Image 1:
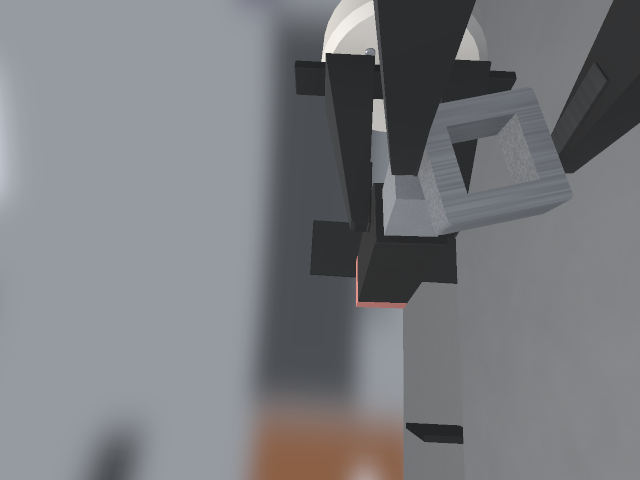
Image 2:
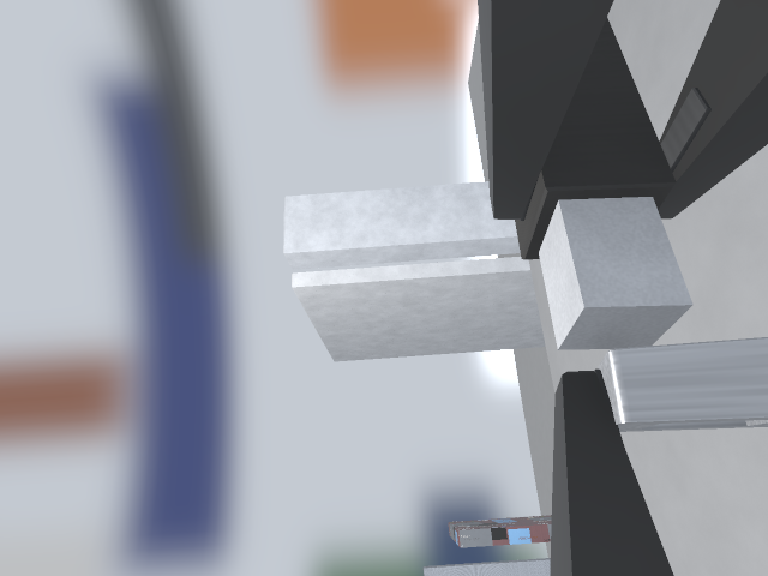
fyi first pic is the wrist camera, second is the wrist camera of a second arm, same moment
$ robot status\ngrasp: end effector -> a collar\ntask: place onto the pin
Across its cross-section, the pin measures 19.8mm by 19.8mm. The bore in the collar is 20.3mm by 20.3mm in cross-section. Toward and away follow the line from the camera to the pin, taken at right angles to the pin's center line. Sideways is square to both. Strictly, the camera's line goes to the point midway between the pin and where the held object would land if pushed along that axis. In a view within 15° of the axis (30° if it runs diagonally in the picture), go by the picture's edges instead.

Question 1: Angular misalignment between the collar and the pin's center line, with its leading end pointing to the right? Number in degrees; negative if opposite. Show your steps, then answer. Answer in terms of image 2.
Leading end at (690, 359)
10 mm back along its center line: (702, 410)
If it were straight, that would be at (707, 408)
The difference has a component of 4.9 px to the left
At about 6.07 px/mm, that's 4.9 / 6.07 = 0.8 mm
Its rear end leans asin(0.8 / 10) = 5° that way, so its leading end points to the right
Final answer: 5

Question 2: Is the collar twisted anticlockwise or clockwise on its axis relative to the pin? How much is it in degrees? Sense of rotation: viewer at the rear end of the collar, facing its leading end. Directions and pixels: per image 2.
anticlockwise, 14°

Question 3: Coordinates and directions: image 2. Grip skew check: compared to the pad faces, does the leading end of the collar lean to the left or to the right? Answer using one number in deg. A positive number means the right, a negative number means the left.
0

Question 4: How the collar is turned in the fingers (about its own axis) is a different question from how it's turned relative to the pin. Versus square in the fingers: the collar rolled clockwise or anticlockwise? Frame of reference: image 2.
anticlockwise

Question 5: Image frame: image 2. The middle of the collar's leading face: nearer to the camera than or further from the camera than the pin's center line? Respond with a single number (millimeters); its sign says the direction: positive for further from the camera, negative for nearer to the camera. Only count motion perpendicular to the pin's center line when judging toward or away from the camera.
8.7

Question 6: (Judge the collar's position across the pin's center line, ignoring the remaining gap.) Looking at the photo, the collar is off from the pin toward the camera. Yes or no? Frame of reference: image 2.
No

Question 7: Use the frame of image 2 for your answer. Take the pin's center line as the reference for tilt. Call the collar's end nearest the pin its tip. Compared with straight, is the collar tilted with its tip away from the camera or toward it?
It's tilted with its tip toward the camera.

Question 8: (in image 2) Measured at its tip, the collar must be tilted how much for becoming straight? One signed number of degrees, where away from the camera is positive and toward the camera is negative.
+10°
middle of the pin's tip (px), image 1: (425, 173)
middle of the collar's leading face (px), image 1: (474, 170)
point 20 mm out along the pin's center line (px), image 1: (442, 132)
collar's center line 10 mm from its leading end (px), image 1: (488, 156)
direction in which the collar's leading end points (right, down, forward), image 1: [0.00, 0.23, 0.97]
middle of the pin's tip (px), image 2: (619, 329)
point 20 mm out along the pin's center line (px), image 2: (646, 428)
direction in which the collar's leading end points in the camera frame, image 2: [-0.02, -0.94, 0.34]
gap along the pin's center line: 5.7 mm
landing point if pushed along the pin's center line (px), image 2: (681, 333)
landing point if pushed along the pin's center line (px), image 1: (468, 181)

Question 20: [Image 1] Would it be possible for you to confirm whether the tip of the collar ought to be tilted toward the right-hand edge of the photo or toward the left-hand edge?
It ought to be tilted toward the right-hand edge.

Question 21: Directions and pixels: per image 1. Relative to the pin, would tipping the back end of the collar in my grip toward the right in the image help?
No

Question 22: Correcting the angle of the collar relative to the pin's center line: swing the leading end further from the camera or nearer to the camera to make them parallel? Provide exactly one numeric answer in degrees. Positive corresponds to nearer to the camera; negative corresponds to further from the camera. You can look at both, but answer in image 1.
10
